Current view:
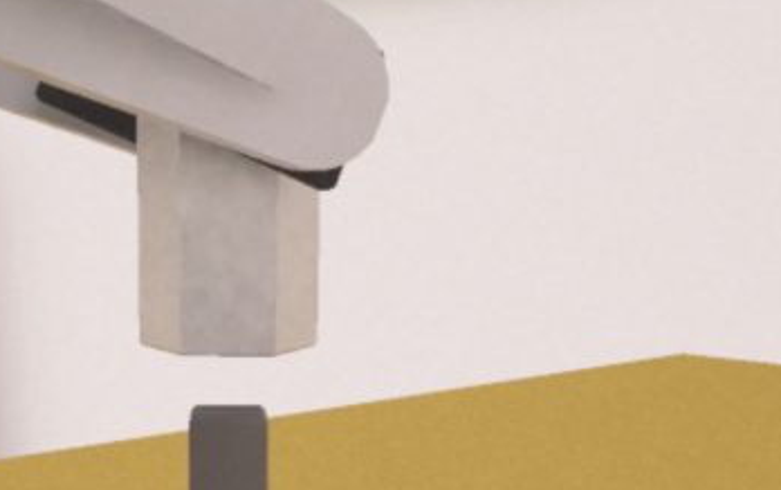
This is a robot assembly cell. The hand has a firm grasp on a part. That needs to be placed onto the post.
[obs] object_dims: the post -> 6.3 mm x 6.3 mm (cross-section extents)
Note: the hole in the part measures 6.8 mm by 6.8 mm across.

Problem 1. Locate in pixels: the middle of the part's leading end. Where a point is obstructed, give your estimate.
[228, 346]

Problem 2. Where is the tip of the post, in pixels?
[228, 410]

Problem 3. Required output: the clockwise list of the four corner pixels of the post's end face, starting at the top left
[196, 404], [260, 404], [262, 416], [194, 416]

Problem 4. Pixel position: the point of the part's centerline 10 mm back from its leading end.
[228, 221]

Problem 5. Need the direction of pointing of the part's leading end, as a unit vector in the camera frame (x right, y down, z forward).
[0.00, 0.98, 0.17]

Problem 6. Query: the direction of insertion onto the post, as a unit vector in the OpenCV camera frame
[0.00, 0.99, 0.17]

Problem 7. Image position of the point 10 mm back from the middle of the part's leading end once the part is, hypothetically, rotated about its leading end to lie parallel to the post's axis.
[228, 221]

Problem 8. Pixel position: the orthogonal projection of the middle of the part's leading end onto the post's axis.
[228, 346]

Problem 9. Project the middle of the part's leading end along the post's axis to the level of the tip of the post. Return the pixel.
[228, 410]

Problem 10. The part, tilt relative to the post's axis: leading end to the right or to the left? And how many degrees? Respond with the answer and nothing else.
Left, 0.2 degrees
